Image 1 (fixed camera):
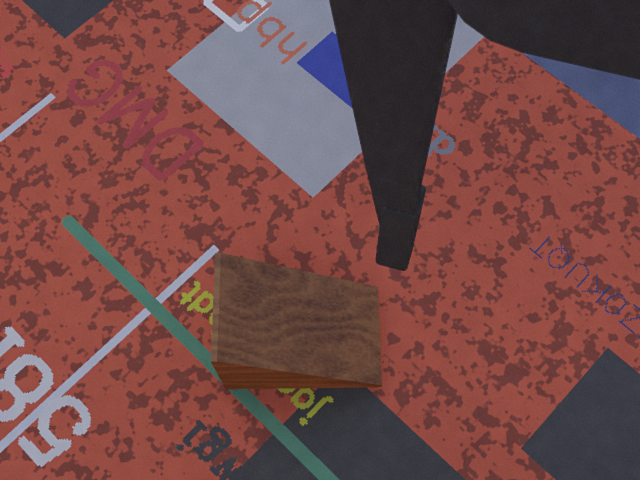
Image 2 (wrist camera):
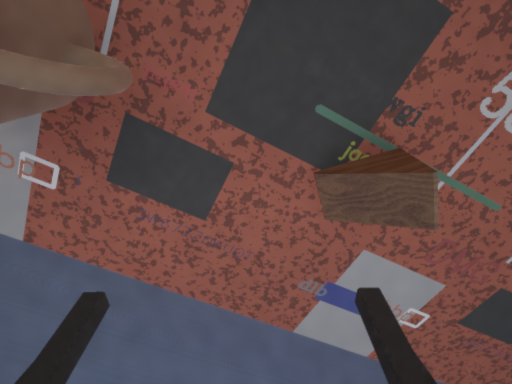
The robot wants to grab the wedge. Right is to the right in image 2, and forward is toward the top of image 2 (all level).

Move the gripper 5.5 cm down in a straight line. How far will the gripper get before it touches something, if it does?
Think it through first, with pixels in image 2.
Path of the gripper's tip: (232, 296) to (238, 221)
Height above the table: 8.9 cm to 3.4 cm
Nothing is in the way.
Answer: All the way
